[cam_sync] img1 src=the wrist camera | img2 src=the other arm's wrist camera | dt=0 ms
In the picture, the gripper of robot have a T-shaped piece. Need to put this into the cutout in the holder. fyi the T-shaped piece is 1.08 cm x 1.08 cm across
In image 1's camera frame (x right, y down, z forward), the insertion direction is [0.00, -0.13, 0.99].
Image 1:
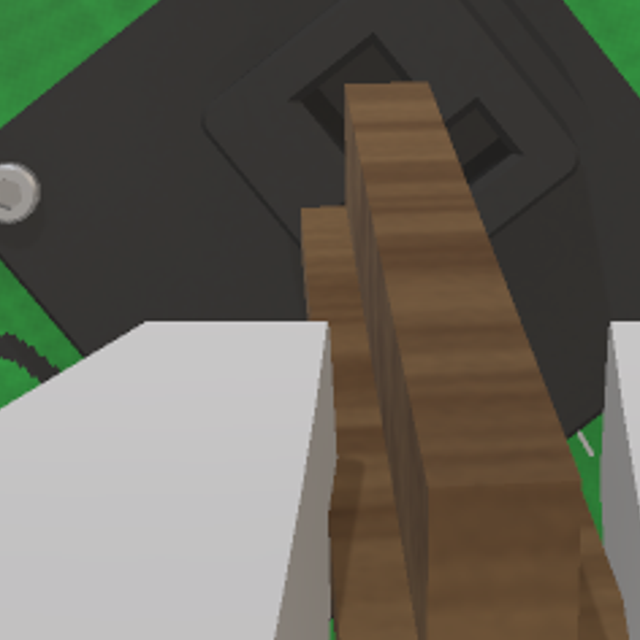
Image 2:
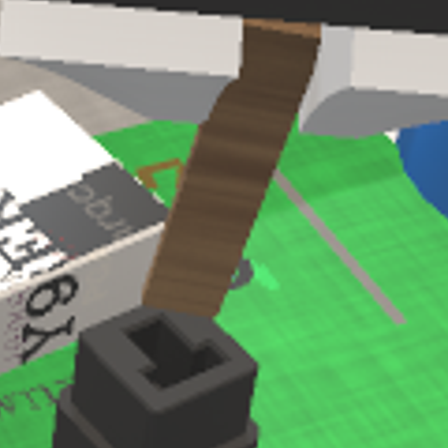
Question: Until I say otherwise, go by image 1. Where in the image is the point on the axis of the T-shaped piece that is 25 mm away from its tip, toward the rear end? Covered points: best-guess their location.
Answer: [424, 314]
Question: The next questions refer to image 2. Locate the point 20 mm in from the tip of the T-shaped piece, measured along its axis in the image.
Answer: [215, 187]
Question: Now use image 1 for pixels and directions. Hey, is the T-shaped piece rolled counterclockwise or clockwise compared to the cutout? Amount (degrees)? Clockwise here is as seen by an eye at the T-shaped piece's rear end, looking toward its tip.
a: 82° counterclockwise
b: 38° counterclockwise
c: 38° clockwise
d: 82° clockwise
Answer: c
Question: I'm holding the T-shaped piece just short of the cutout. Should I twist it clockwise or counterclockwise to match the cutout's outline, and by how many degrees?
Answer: Counterclockwise, 38 degrees.
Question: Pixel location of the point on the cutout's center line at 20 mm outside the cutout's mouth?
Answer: [376, 189]
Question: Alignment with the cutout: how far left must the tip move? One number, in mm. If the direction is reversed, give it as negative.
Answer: 0
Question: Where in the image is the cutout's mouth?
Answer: [390, 141]
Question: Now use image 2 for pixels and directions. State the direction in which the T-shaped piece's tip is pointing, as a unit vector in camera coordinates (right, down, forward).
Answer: [-0.12, 0.58, 0.81]
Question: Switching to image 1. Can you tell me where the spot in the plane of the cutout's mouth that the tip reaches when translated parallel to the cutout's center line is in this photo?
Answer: [394, 138]
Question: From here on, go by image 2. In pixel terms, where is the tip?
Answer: [180, 282]
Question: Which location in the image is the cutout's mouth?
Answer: [168, 348]
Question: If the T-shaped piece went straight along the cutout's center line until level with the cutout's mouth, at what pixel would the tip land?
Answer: [170, 347]
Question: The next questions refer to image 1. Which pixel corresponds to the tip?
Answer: [386, 166]
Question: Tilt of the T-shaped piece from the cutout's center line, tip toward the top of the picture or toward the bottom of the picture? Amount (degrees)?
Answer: up, 8°
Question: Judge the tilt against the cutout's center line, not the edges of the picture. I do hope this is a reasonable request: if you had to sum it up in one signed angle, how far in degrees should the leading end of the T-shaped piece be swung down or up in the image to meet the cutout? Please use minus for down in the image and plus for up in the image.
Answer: -8°
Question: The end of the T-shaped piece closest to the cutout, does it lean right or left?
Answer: It leans left.
